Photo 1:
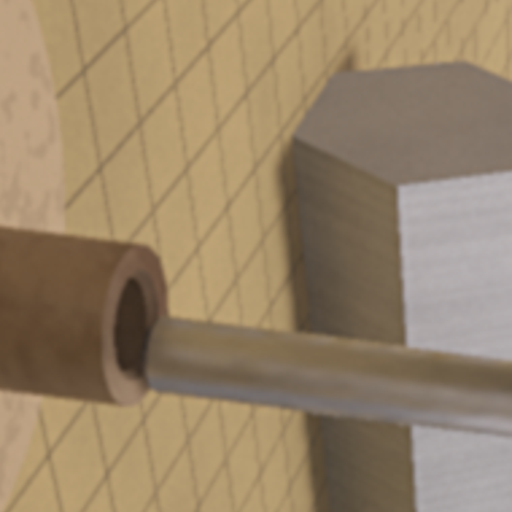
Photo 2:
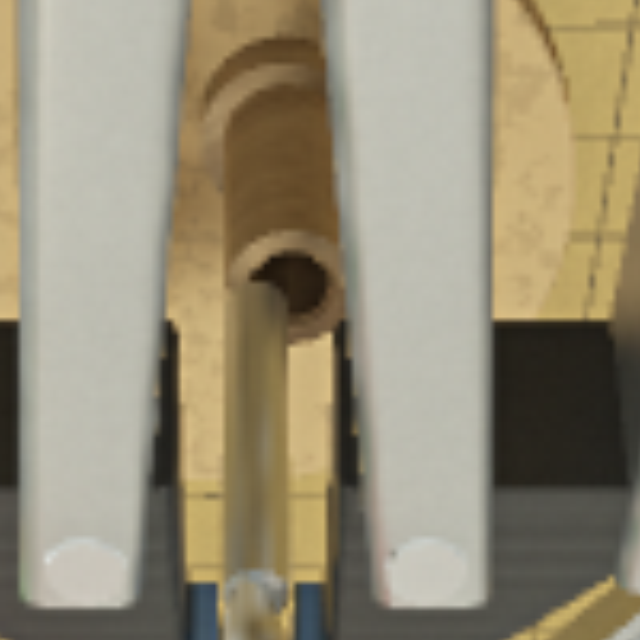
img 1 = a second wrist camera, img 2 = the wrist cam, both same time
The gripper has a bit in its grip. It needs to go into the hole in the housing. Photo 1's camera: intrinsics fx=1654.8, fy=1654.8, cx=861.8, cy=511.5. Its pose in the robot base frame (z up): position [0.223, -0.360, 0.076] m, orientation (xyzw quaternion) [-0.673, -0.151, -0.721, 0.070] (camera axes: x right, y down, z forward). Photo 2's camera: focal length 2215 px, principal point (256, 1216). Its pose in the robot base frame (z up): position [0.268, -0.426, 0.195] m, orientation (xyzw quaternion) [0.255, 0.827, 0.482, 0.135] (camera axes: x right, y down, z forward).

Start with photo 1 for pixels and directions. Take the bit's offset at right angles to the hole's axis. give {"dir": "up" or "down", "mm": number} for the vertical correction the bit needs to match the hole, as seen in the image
{"dir": "up", "mm": 2}
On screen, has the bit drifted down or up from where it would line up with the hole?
Down
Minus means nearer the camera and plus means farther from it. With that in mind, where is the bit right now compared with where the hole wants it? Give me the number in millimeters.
+3 mm
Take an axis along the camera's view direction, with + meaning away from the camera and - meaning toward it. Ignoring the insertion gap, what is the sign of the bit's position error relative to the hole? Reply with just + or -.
+
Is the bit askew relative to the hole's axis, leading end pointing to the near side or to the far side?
Near side
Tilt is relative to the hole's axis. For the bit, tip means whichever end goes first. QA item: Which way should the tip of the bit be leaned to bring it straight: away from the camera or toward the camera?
The tip should be leaned 2° away from the camera.
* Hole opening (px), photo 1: (136, 325)
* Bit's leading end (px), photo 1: (153, 353)
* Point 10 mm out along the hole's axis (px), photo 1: (282, 344)
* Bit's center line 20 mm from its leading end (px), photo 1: (437, 389)
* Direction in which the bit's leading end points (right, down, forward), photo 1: [-0.99, -0.12, -0.08]
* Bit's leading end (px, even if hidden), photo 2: (255, 303)
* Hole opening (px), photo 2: (291, 289)
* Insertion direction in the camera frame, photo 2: [-0.02, -0.87, 0.50]
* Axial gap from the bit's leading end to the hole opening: 0 mm
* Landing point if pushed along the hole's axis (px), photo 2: (255, 302)
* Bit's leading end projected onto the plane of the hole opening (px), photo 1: (149, 352)
